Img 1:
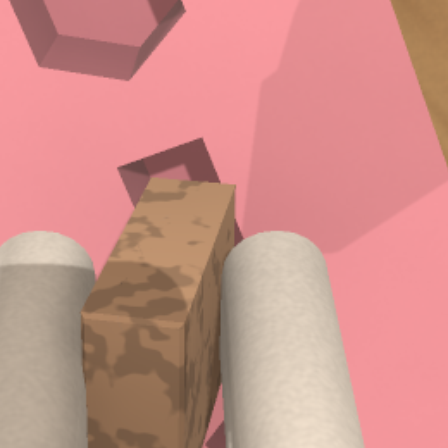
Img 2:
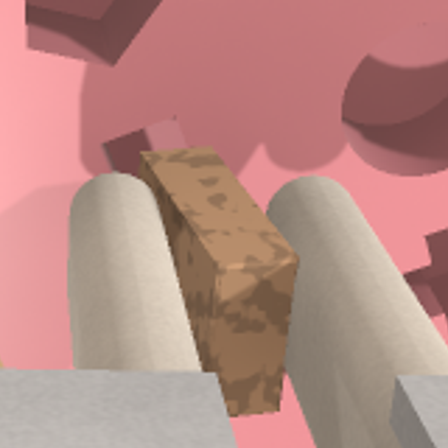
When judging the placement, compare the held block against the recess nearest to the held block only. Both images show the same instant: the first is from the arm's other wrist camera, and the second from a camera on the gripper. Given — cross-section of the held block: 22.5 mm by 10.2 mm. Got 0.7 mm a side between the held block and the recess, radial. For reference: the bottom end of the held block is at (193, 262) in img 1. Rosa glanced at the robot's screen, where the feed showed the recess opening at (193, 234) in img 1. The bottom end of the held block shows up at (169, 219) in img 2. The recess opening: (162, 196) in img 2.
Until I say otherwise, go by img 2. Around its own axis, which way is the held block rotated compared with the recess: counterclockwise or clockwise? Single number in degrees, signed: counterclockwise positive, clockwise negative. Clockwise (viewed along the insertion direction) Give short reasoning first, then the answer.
Across its leading end, its midline runs from (137, 222) to (200, 216)
Matched to the recess, that would run from (139, 232) to (199, 205)
So it's rolled about 22° clockwise
=> -22

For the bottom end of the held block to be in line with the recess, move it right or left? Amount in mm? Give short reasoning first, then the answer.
Leading end at (169, 219), recess at (162, 196)
Gap along the axis ≈ 7.4 mm
Pushed straight in, it lands at (161, 193)
Its miss has a component of 0.3 px left
Scale that way ≈ 6.83 px/mm
Offset = 0.3 / 6.83 = 0.0 mm
=> 0.0 mm

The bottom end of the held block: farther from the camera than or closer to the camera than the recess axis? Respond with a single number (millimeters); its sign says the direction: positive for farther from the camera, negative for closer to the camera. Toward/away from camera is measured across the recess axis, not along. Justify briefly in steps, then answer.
Img 2: leading end at (169, 219), recess at (162, 196)
Img 1: leading end at (193, 262), recess at (193, 234)
Let g be the gap along the axis, d the offset away from img 2's camera, and s the offset to the right in img 2
s ≈ 0.0 mm
In img 2 it looks 3.4 mm out along the axis: 0.53 g + 0.85 d = 3.4
In img 1 it looks 3.5 mm out along the axis: 0.4 g - 0.84 d + 0.37 s = 3.5
Solving: g = 7.4 mm, d = -0.6 mm
=> -0.6

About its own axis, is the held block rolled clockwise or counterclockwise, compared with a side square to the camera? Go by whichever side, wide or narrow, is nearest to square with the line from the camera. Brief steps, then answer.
Across its leading end, its midline runs from (137, 222) to (200, 216)
Square to the camera, that would run from (141, 237) to (197, 201)
So it's rolled about 33° clockwise
=> clockwise
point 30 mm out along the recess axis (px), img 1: (181, 348)
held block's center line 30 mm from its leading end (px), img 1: (138, 401)
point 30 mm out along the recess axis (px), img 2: (199, 314)
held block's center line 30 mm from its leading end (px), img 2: (242, 330)
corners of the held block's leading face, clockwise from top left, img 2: (142, 153), (206, 147), (194, 281), (133, 287)
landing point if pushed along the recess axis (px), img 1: (195, 238)

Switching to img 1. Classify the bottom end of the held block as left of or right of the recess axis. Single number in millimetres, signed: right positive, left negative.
0.3
